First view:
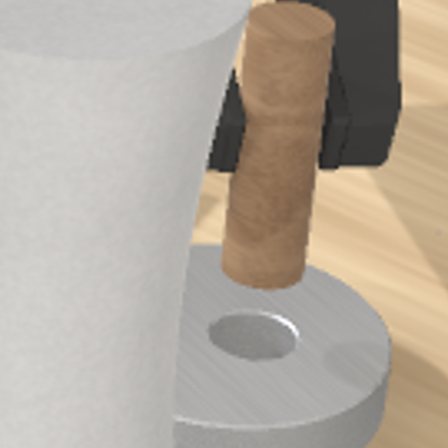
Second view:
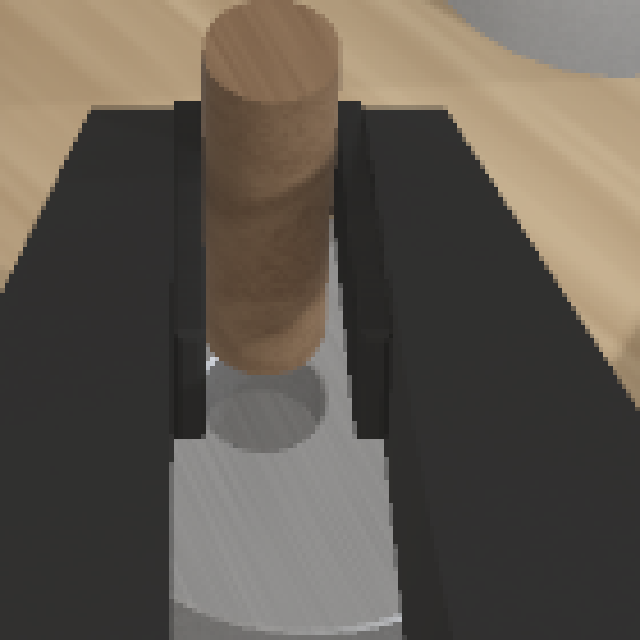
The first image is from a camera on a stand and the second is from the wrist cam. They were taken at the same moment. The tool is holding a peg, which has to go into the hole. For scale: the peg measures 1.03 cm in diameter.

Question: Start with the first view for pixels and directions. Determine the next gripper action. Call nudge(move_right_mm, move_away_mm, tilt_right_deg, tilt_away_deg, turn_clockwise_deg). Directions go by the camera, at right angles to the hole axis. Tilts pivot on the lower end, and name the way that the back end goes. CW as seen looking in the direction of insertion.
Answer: nudge(-0.1, 0.2, 0, -1, 0)
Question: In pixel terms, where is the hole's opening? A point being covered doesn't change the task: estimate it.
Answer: (253, 334)
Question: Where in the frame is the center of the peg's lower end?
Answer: (262, 267)
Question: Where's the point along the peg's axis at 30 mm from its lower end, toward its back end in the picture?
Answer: (287, 50)
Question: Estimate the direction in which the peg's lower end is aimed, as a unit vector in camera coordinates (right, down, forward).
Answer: [-0.05, 0.89, 0.45]
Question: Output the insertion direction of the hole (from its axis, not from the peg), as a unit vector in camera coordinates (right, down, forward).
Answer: [-0.05, 0.89, 0.46]
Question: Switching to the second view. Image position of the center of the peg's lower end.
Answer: (263, 323)
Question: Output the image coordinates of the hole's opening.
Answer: (261, 395)
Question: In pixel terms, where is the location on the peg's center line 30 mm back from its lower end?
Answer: (270, 84)
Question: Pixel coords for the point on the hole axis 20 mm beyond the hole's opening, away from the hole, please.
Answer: (267, 250)
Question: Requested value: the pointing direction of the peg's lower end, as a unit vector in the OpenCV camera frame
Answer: [0.01, 0.74, 0.67]
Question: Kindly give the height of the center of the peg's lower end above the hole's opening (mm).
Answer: 9.9 mm
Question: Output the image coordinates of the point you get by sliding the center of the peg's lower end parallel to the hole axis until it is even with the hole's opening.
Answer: (260, 393)
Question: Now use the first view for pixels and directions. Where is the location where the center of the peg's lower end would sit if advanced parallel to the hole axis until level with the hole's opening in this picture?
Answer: (254, 335)
